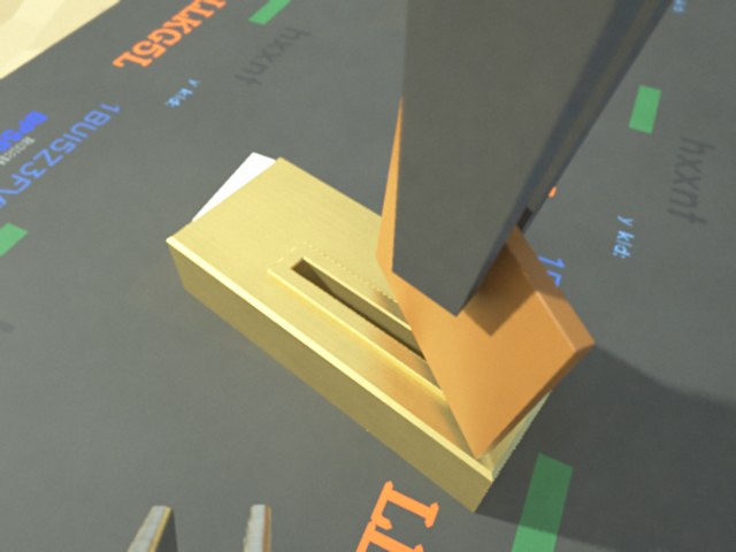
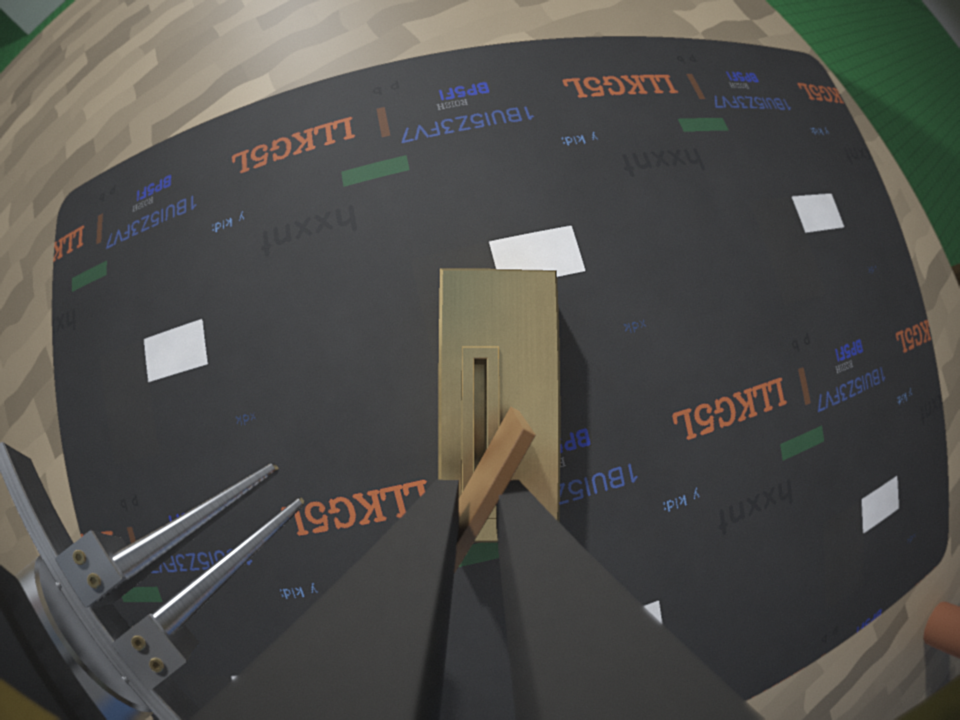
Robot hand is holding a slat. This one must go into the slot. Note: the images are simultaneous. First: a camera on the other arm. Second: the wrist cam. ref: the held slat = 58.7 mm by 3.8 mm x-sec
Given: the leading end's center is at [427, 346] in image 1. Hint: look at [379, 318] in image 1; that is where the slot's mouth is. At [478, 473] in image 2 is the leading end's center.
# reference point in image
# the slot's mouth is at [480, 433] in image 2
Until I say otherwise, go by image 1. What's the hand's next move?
Tilt the slat's rear end 4° left and 5° to the far side, pivoting on its leading end. Twist it 29° counterclockwise, as seen from its rear end. Move the slat 13.3 mm left and 8.4 mm to the far side. Then guide it straight in.

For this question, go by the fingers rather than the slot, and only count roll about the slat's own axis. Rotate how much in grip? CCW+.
+29°

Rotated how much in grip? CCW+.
-29°
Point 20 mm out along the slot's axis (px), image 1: [383, 273]
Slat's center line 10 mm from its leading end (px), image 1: [434, 329]
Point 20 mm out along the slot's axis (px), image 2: [482, 436]
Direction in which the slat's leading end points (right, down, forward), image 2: [0.02, 0.00, 1.00]
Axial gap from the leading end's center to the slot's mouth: 3.3 mm
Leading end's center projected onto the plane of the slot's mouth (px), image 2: [478, 472]
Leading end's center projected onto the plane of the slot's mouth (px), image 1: [425, 353]
